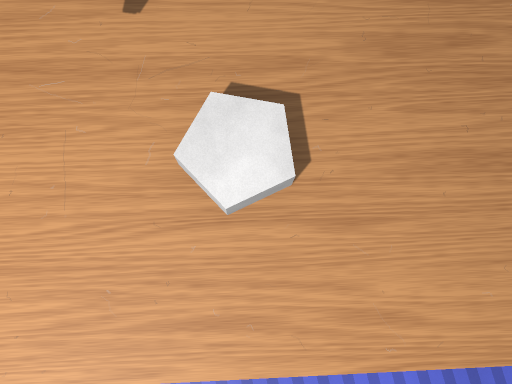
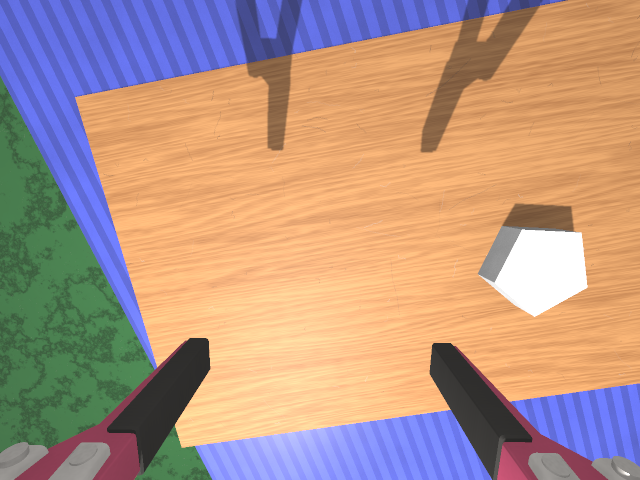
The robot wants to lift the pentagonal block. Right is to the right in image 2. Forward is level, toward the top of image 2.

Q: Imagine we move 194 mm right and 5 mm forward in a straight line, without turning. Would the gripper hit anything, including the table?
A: No.
